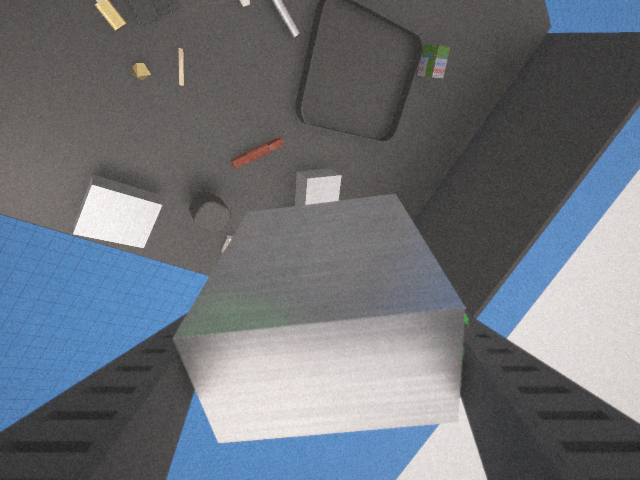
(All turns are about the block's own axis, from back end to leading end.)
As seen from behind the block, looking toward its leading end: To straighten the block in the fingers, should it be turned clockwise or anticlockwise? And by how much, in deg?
Clockwise, 7 degrees

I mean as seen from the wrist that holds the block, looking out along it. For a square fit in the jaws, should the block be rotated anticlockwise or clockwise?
Clockwise
